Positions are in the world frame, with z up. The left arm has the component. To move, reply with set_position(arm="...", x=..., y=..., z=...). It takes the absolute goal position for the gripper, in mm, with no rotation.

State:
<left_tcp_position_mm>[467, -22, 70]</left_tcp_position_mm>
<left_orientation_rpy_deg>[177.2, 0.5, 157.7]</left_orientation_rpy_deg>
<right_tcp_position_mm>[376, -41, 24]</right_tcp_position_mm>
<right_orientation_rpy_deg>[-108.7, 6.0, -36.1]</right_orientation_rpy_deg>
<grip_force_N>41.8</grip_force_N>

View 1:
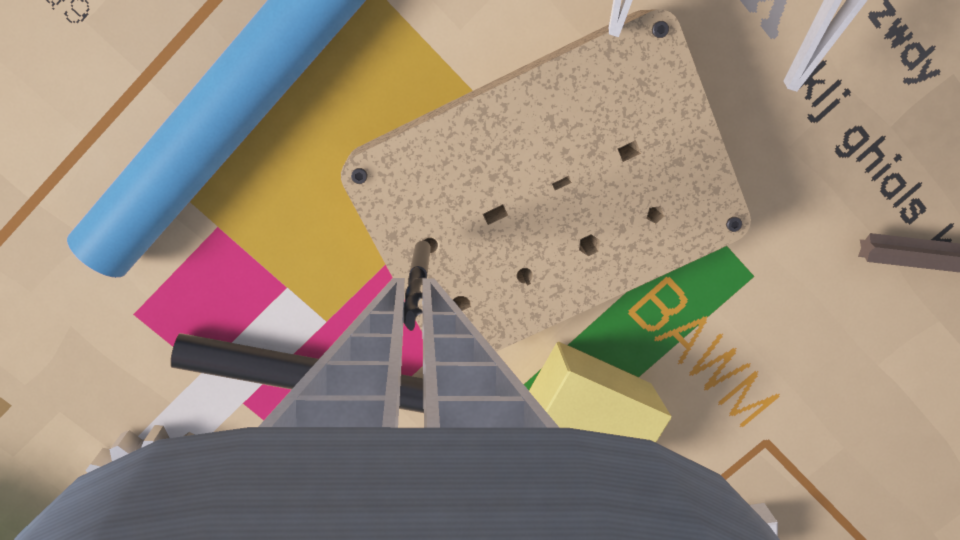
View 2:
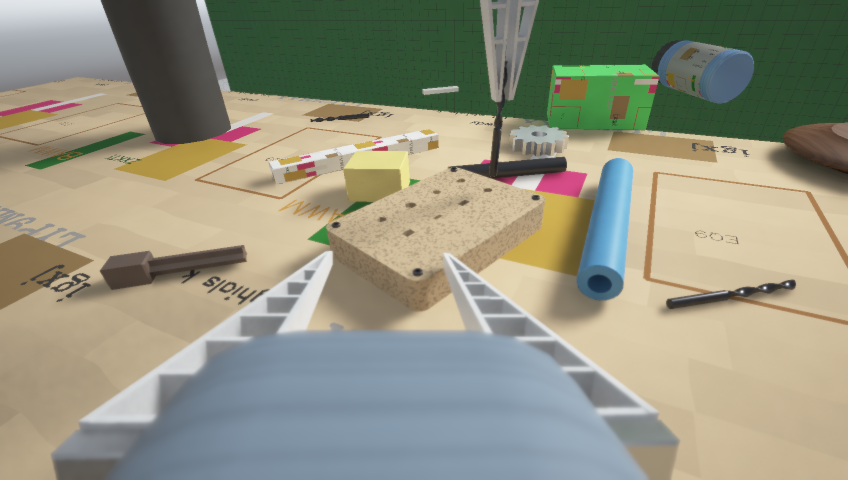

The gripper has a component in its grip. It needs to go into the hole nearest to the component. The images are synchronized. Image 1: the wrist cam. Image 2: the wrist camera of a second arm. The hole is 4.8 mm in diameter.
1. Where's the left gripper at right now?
[467, -22, 70]
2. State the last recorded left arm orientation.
[177.2, 0.5, 157.7]
